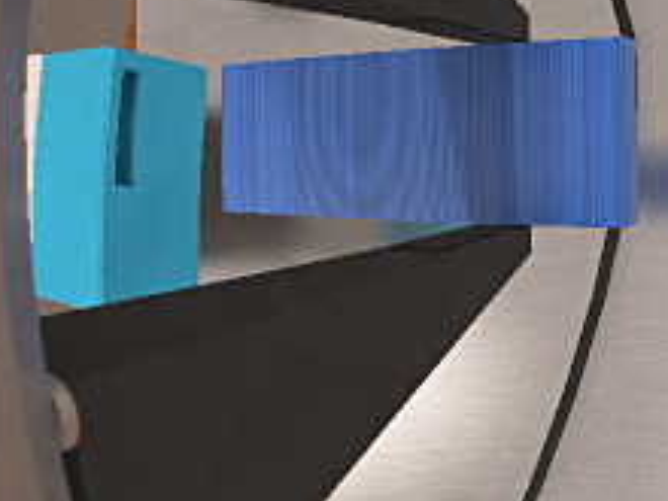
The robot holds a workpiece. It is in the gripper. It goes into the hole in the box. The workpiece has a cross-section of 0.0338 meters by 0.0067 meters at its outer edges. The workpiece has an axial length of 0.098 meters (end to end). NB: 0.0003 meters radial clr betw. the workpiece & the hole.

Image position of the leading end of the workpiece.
(230, 138)

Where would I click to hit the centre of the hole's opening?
(127, 127)

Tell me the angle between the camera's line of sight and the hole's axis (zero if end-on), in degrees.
37°

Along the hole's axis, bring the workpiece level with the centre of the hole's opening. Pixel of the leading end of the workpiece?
(92, 138)

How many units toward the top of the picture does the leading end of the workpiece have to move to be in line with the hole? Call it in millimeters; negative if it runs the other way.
3.1

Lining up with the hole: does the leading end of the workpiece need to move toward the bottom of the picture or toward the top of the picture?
Up

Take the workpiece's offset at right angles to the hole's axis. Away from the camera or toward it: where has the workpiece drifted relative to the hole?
Toward it

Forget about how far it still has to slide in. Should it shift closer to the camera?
No

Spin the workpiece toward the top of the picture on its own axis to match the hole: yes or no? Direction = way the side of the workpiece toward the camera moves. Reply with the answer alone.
Yes
